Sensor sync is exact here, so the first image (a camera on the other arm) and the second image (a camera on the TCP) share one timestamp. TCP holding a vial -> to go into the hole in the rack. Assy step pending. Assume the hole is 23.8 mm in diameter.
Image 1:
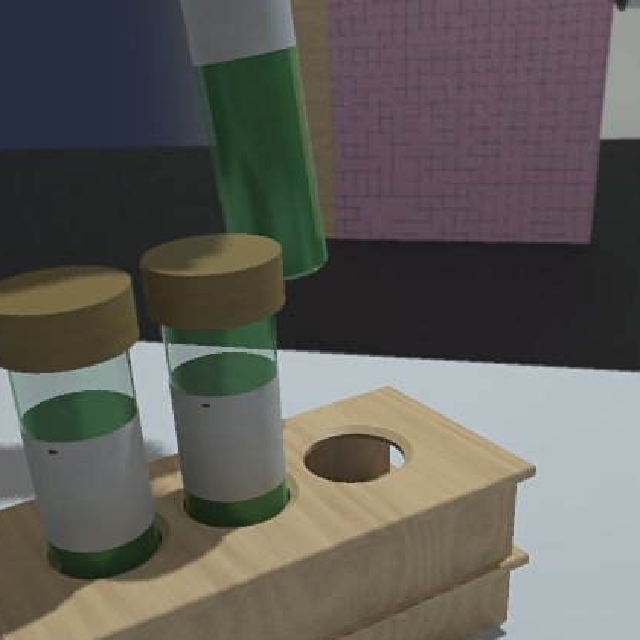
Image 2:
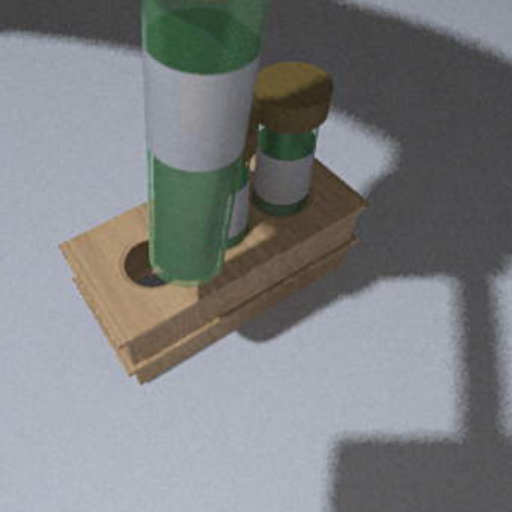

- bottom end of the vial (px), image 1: (281,269)
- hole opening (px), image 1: (353,452)
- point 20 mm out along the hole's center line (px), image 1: (351,374)
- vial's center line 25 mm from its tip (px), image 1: (263,163)
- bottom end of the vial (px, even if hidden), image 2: (186,257)
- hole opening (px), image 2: (153,259)
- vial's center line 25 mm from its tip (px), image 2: (190,203)
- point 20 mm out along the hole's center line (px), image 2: (147,227)
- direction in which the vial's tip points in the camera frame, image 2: [-0.03, 0.60, 0.80]
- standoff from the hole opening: 36.8 mm
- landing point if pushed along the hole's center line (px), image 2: (193,318)
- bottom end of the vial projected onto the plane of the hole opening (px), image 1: (290,405)

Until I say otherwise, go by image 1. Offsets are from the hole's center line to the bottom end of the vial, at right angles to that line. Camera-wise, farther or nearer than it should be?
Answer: Farther

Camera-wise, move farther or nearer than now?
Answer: Nearer

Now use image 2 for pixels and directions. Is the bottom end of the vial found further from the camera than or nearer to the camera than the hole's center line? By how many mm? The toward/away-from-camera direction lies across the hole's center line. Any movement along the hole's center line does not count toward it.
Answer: nearer, 28.5 mm

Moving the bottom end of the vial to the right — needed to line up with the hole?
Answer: no
